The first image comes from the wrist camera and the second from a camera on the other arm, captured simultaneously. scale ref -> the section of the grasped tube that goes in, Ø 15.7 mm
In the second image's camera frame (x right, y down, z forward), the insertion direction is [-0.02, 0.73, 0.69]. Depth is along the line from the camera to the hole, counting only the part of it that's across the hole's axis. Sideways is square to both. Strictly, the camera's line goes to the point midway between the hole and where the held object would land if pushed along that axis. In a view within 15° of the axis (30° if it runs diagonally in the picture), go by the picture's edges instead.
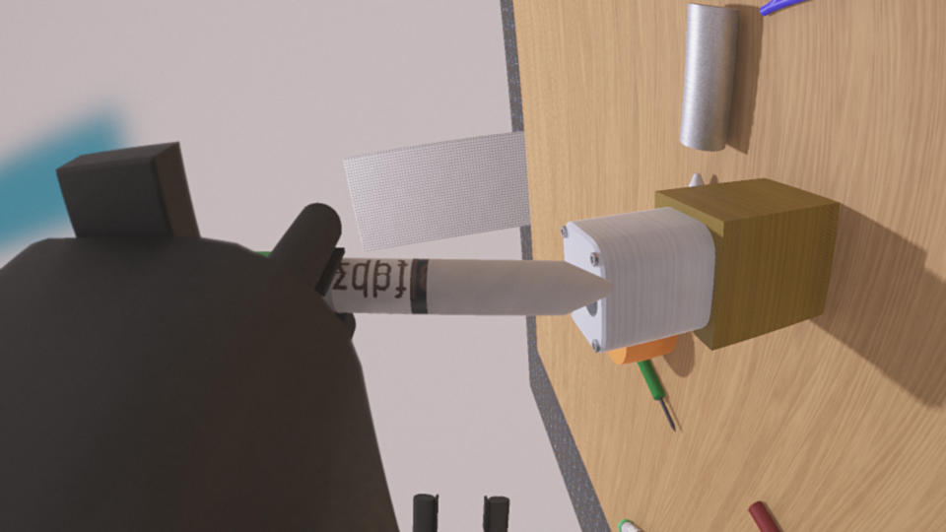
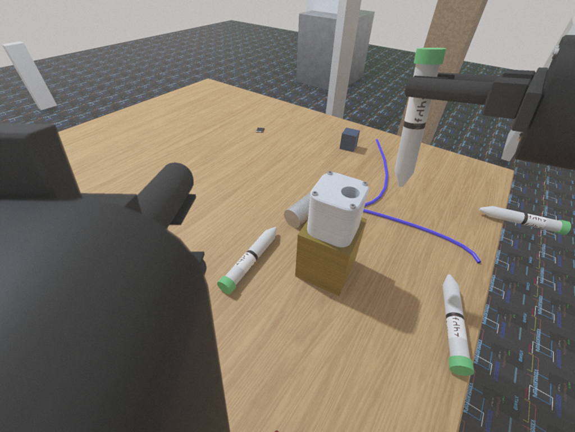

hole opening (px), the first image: x=589, y=295
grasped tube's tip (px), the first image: x=610, y=288
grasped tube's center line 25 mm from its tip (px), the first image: x=525, y=287
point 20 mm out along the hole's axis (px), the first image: x=540, y=304
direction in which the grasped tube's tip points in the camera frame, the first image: [1.00, 0.01, 0.03]
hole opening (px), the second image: x=350, y=192
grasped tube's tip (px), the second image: x=400, y=186
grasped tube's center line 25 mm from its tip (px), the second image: x=406, y=159
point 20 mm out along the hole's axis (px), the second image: x=354, y=173
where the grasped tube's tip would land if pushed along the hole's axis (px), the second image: x=398, y=192
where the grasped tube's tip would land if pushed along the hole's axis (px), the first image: x=632, y=283
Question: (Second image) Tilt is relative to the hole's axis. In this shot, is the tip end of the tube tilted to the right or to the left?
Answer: It's tilted to the right.
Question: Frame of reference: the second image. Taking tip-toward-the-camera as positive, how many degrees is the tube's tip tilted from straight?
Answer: 9 degrees
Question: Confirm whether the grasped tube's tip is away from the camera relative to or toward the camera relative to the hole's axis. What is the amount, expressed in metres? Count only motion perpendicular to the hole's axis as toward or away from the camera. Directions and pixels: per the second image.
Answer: 0.017 m away
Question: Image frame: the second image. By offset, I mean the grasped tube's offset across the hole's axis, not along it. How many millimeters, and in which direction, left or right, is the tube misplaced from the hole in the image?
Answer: 40 mm, right
